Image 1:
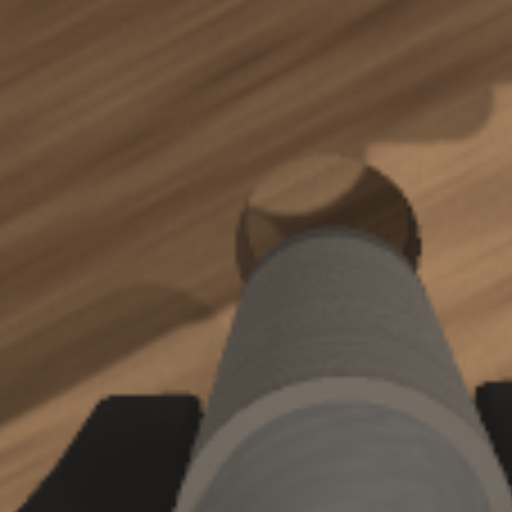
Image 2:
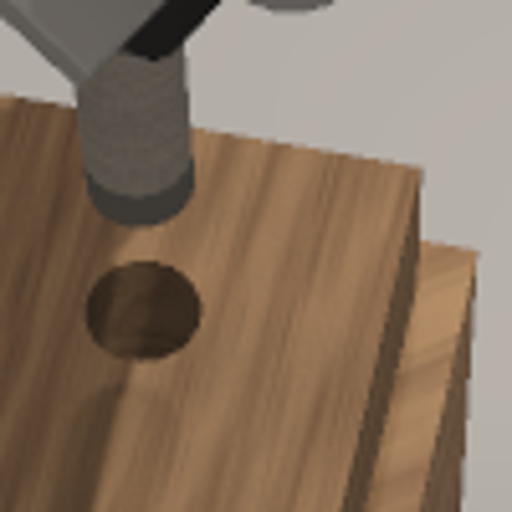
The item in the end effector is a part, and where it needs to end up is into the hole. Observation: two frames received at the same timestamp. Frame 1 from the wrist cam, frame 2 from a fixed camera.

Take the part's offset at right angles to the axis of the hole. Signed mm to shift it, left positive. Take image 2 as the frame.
2 mm

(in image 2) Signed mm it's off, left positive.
-2 mm

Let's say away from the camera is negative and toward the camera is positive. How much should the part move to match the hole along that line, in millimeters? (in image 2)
-2 mm

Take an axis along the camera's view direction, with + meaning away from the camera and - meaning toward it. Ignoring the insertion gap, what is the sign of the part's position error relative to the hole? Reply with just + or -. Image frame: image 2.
-

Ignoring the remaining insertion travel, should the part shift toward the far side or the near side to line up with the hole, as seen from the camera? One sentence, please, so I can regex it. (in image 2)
It should shift toward the far side.
